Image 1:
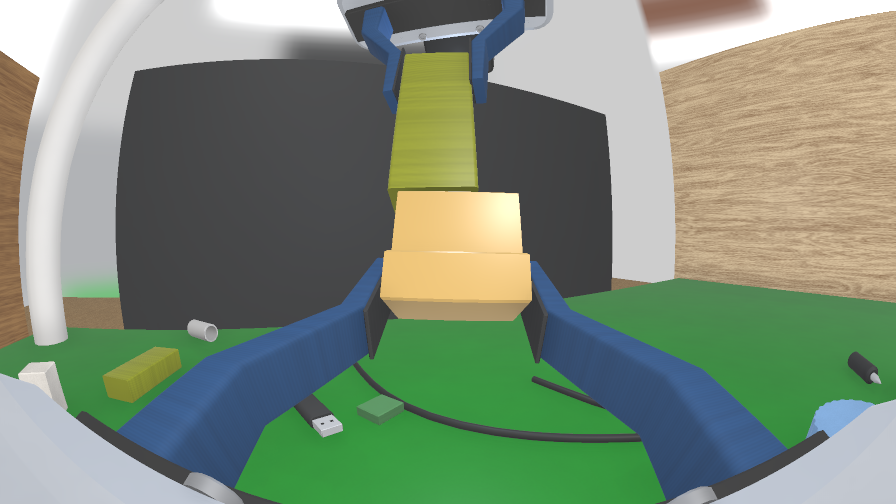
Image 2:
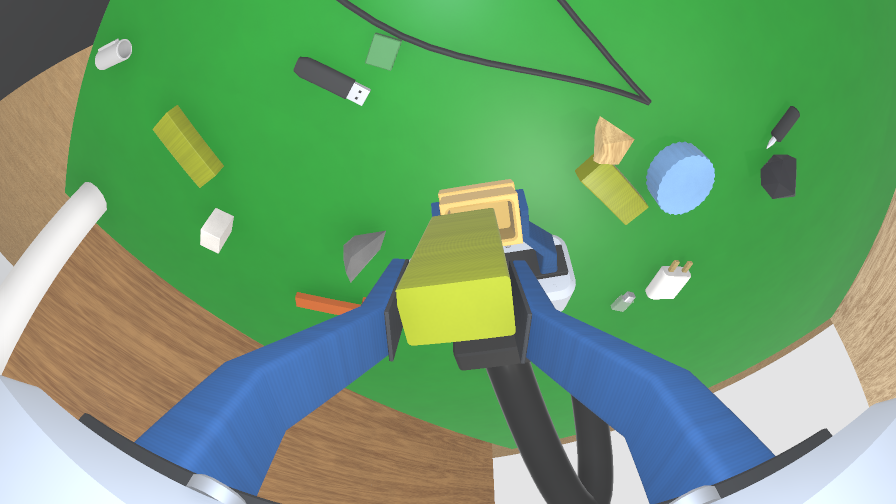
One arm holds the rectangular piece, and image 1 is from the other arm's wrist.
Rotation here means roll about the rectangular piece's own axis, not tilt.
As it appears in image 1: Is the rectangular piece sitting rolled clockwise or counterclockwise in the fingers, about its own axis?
clockwise
